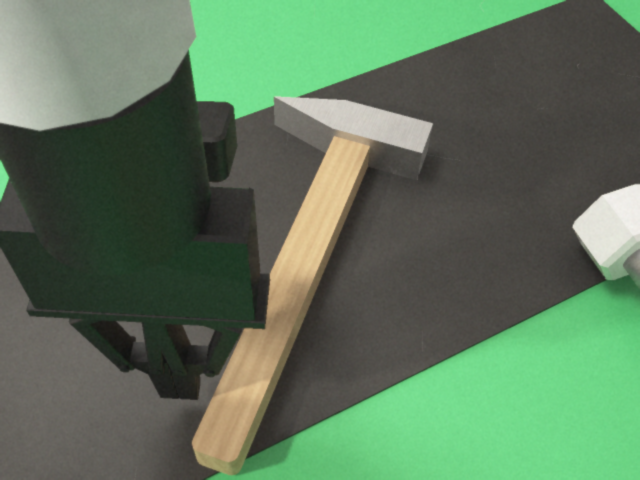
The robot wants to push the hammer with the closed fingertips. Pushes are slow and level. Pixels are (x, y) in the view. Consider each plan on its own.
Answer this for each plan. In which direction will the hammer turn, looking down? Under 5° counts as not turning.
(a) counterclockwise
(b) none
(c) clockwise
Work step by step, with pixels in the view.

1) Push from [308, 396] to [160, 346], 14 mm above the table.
Center of mass: [355, 151]
Looking along the push, its line passes 172 mm left of the center of mass.
Pushing on the left turns it clockwise.
Answer: c

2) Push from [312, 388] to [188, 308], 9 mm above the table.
Center of mass: [355, 151]
Looking along the push, its line passes 152 mm left of the center of mass.
Pushing on the left turns it clockwise.
Answer: c

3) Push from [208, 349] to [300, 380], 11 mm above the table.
Center of mass: [355, 151]
Looking along the push, its line passes 164 mm right of the center of mass.
Pushing on the right turns it counterclockwise.
Answer: a
